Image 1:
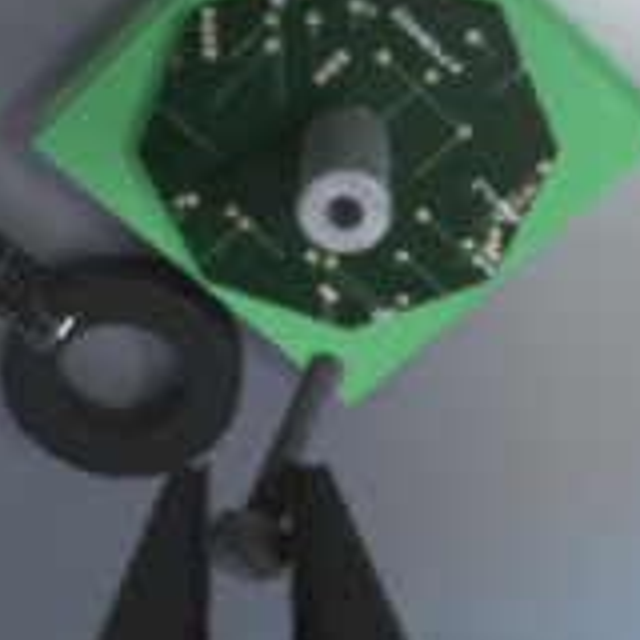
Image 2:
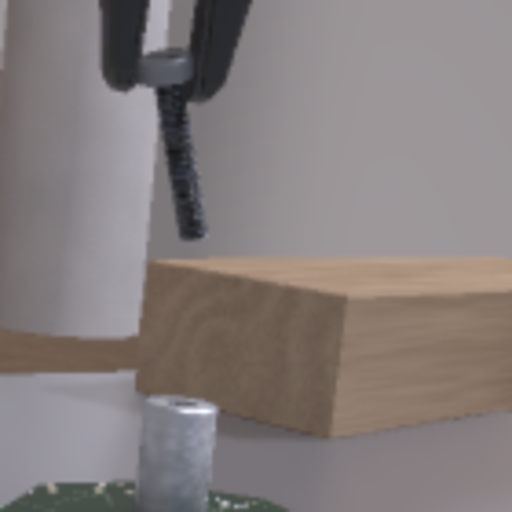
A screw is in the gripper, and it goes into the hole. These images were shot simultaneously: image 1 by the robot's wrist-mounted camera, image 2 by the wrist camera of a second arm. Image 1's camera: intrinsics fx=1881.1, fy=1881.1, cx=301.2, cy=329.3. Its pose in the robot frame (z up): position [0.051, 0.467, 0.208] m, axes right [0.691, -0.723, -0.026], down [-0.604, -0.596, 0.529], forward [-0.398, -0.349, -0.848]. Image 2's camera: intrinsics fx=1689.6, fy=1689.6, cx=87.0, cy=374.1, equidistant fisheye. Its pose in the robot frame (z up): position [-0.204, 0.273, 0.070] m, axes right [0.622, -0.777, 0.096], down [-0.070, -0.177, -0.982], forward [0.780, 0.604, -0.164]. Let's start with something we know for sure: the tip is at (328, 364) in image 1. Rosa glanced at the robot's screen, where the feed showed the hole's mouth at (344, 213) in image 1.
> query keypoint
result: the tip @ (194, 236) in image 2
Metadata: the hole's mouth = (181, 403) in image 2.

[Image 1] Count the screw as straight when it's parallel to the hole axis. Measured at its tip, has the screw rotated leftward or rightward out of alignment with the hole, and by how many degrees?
Rightward, 17°

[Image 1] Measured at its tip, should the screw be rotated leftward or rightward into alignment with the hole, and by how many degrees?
Leftward, 17°

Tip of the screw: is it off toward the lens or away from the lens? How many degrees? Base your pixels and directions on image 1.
Toward the lens, 15°

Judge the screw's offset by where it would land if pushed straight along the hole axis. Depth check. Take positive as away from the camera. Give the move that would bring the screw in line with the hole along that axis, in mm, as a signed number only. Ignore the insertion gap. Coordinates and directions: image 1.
-4.3

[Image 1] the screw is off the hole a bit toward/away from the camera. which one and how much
away, 4.3 mm

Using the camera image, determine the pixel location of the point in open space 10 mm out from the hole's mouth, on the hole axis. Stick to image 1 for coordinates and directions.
(343, 260)

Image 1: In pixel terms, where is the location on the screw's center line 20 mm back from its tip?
(261, 519)

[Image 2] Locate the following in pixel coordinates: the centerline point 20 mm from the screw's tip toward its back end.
(169, 91)

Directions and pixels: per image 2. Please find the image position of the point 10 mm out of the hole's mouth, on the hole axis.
(188, 330)

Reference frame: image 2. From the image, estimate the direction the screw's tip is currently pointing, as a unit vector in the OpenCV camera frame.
[0.18, 0.89, 0.42]

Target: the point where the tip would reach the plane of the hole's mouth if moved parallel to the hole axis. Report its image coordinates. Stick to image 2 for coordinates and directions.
(175, 408)

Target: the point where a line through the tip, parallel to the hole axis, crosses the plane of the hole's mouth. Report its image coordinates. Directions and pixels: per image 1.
(331, 248)

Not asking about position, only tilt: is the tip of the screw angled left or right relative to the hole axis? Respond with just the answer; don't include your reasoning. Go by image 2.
Right

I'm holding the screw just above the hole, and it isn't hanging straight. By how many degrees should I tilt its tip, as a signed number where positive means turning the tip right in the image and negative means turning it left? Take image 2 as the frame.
-14°
